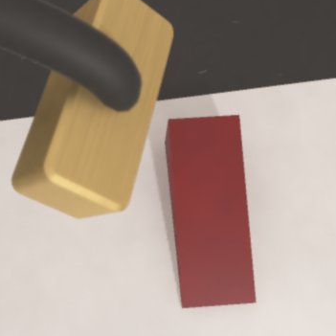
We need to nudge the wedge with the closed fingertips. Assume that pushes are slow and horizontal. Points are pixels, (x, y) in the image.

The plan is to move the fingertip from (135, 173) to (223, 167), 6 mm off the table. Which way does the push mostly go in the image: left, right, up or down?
right

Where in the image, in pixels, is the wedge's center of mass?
(206, 189)

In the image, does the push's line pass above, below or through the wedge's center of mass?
Above it

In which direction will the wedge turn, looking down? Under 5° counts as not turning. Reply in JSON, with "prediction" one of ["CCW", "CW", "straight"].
{"prediction": "CW"}
